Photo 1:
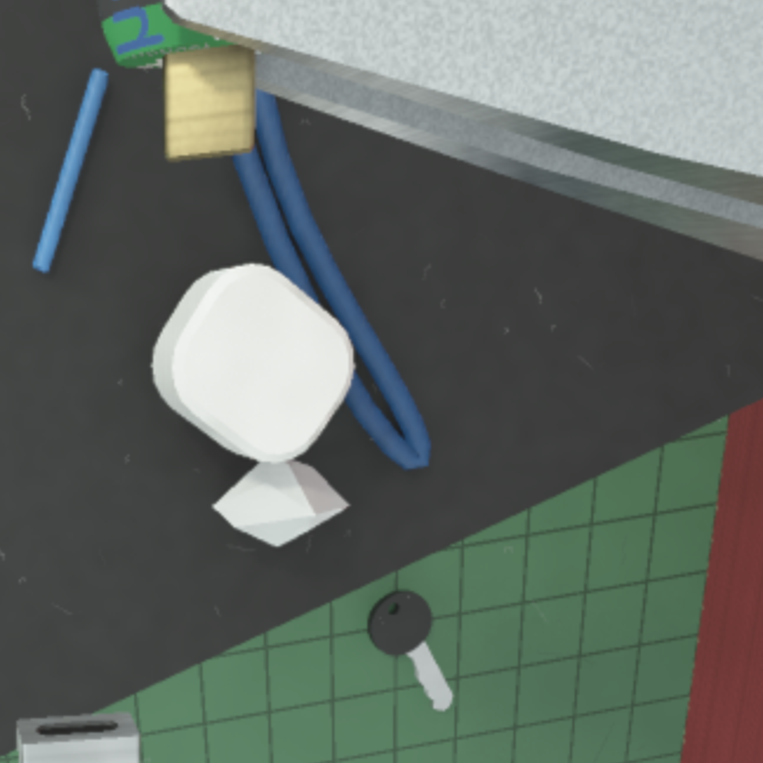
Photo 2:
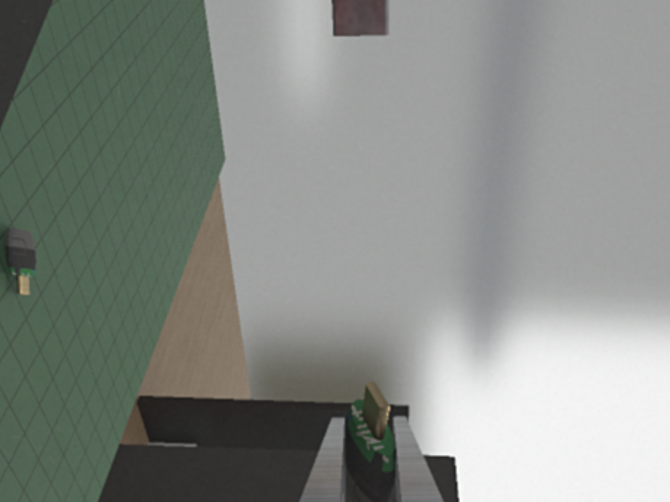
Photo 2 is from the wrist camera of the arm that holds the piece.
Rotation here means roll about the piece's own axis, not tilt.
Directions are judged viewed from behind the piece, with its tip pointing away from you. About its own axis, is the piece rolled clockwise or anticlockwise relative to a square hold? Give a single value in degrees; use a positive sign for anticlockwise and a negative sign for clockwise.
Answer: -20.6
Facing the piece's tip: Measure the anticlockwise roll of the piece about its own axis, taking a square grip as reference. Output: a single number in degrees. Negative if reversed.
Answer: 20.6
